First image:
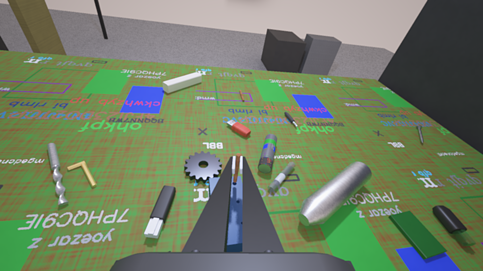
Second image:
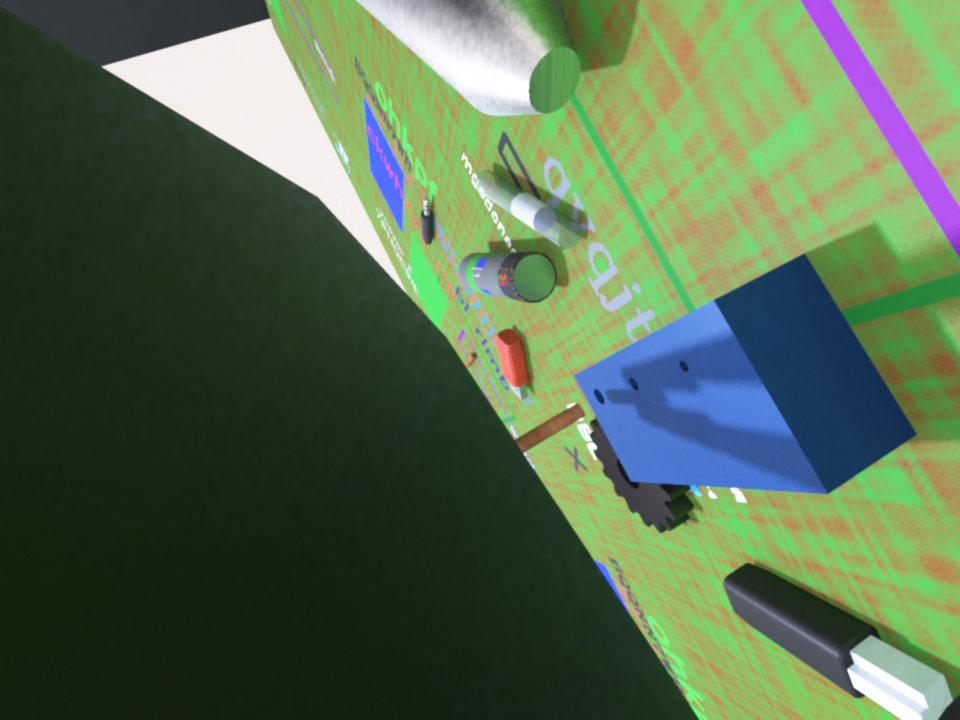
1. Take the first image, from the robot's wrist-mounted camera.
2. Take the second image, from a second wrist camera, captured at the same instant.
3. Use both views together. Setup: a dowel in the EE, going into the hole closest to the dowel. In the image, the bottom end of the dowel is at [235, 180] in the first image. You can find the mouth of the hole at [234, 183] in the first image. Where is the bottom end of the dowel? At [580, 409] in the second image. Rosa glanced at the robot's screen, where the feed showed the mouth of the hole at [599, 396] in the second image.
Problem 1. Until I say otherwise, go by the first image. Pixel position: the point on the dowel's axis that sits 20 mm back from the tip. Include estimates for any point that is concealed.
[236, 168]

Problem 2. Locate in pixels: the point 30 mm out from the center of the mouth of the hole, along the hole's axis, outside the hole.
[238, 165]

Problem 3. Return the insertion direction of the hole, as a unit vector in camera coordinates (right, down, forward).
[-0.14, 0.76, 0.64]

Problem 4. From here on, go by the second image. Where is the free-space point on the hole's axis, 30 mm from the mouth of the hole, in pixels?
[509, 444]

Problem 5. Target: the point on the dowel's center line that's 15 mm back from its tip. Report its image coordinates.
[535, 436]

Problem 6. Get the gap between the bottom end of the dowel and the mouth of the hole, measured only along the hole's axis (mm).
7.8

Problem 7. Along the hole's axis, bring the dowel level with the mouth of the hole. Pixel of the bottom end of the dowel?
[603, 397]

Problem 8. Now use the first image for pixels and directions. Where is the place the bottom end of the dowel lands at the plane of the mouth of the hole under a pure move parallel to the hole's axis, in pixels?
[234, 185]

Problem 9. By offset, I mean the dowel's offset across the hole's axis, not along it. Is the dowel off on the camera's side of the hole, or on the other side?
the camera's side

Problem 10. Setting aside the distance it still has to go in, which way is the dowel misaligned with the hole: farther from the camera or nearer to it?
Nearer

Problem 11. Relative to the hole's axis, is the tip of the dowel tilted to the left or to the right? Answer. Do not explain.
Right

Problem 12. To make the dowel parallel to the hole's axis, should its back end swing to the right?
Yes
